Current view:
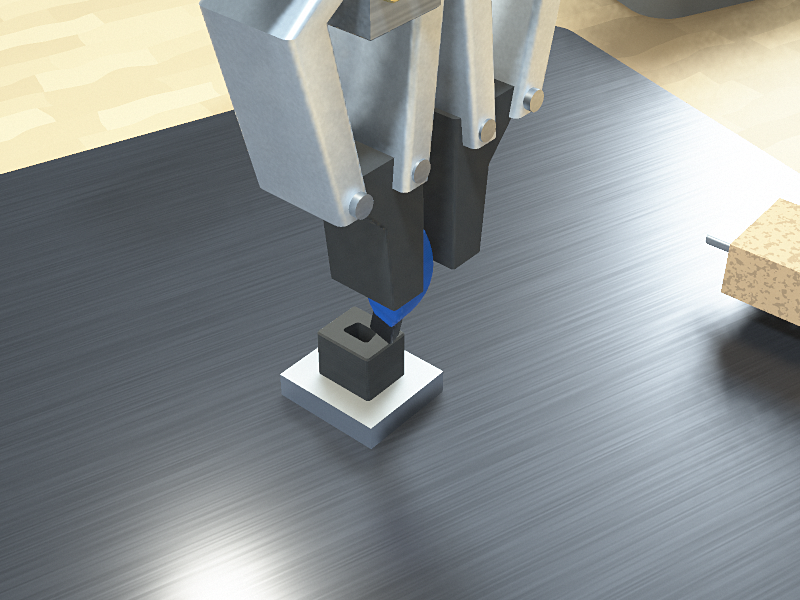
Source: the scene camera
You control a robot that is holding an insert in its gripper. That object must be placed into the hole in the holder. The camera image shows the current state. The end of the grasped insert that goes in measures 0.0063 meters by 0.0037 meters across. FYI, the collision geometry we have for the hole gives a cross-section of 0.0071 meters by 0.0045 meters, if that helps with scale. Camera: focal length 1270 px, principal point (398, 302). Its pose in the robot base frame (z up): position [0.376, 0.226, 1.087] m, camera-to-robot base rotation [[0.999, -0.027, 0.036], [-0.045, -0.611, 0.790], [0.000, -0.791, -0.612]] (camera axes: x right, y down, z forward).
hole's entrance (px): (360, 331)
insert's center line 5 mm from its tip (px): (388, 318)
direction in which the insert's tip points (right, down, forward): [-0.14, 0.56, 0.82]
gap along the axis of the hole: 3.2 mm
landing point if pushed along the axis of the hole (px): (385, 343)
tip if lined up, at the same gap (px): (360, 320)
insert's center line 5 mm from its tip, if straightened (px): (385, 313)
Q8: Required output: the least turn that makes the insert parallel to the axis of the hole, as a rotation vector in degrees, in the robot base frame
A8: [-18, -7, 0]
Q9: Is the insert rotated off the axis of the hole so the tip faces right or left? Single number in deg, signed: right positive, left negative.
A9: -7.3
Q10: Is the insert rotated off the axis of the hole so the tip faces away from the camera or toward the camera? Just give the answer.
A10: away
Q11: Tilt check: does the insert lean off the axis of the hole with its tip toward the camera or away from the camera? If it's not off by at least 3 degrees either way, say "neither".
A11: away
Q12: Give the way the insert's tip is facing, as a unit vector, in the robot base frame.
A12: [-0.12, 0.31, -0.94]
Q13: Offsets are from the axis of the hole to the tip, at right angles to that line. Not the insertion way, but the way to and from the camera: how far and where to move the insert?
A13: 3.9 mm farther from the camera
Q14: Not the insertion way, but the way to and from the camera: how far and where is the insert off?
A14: 3.9 mm too close to the camera
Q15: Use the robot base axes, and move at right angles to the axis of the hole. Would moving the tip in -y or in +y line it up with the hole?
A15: +y
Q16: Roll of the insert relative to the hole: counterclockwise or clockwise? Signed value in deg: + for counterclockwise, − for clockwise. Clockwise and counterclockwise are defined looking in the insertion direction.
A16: -0.7
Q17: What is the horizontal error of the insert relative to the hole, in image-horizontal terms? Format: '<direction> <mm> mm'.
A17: right 5.3 mm
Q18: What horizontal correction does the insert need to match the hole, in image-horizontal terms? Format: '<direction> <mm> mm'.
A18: left 5.3 mm
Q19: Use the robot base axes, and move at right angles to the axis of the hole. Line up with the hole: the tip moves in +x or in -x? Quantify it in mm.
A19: -x, 5.2 mm
